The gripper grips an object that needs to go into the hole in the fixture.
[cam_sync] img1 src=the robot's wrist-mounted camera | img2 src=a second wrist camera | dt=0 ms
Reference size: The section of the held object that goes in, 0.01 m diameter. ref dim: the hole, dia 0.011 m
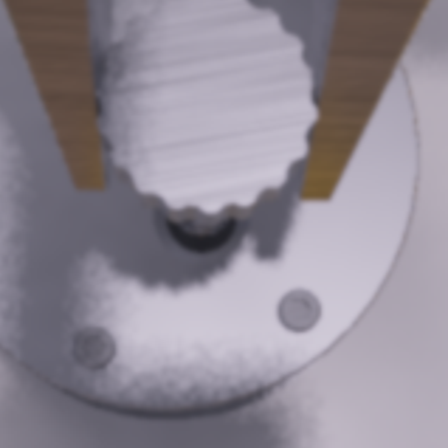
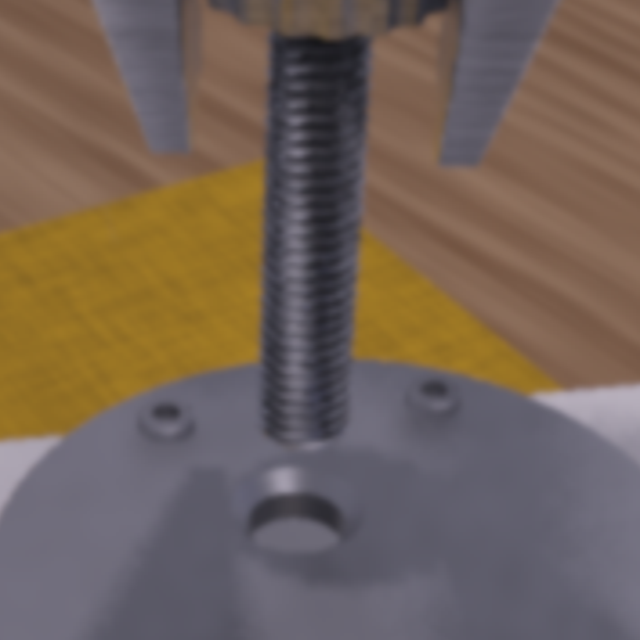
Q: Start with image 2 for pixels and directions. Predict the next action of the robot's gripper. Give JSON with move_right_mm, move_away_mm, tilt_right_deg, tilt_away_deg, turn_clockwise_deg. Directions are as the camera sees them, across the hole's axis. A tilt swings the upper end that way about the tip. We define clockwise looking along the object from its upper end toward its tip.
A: {"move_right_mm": -0.1, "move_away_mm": -0.1, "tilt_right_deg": 0, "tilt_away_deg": 0, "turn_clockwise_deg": 0}
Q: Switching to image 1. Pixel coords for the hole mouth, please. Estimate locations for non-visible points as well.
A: [201, 215]
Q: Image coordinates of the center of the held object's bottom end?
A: [201, 201]
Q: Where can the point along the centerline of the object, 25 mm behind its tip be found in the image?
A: [203, 166]
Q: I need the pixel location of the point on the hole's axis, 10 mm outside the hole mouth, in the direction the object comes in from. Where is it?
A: [202, 203]
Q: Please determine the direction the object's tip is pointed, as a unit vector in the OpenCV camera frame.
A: [-0.01, -0.02, 1.00]
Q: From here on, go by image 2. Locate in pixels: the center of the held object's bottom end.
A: [302, 424]
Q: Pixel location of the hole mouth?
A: [297, 509]
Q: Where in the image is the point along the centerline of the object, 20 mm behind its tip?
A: [310, 265]
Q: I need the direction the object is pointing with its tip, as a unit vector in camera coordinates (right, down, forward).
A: [-0.04, 0.76, 0.65]
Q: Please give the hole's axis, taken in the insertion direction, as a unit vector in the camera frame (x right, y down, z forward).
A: [-0.04, 0.76, 0.65]
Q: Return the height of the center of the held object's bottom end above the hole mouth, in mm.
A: 12 mm
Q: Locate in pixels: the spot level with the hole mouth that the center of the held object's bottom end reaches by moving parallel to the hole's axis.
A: [298, 508]
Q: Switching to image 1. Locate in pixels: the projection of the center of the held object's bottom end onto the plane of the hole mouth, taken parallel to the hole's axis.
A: [201, 216]
